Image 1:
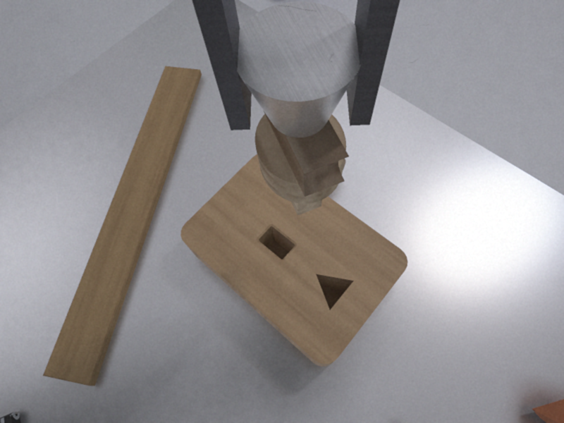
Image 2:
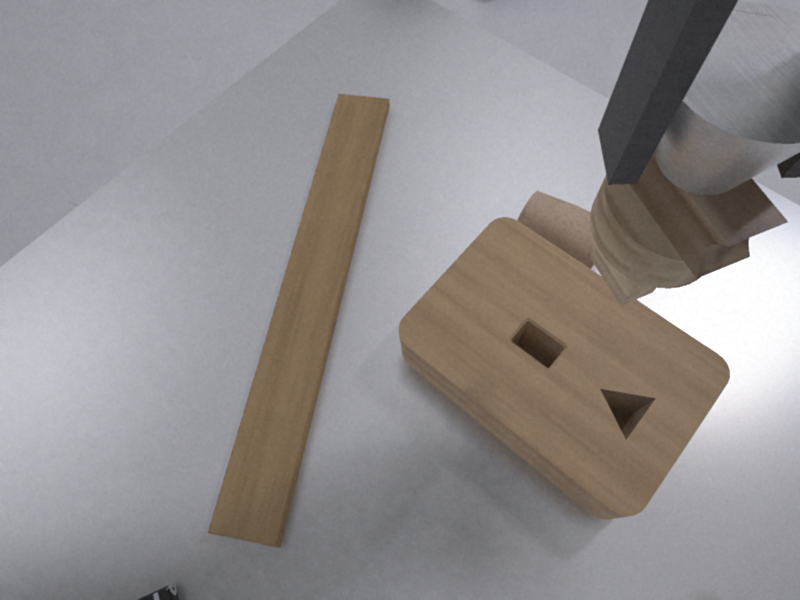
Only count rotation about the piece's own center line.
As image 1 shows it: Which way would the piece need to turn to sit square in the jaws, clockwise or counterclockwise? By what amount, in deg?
Clockwise, 21.6 degrees
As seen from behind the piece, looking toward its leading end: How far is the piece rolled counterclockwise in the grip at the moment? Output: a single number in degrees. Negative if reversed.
21.6
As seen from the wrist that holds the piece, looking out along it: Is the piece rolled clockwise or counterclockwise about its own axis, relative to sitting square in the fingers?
Counterclockwise
